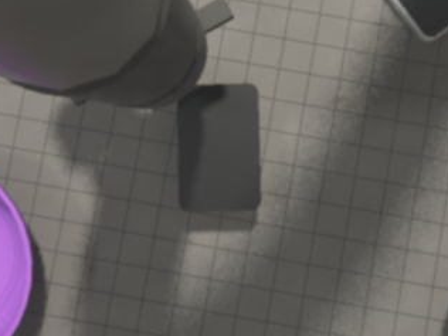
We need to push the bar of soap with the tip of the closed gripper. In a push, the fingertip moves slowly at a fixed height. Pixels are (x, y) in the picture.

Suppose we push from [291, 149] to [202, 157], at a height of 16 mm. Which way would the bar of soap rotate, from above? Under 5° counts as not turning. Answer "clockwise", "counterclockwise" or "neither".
clockwise
